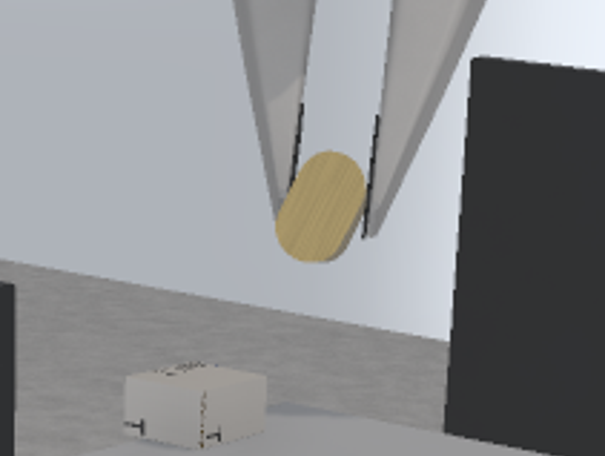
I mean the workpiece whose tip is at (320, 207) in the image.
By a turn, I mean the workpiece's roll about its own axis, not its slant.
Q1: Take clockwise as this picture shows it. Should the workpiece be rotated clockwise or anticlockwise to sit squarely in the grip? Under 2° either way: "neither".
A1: Anticlockwise

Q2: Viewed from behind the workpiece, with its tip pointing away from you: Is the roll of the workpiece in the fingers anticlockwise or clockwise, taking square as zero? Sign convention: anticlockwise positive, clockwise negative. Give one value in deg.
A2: +20
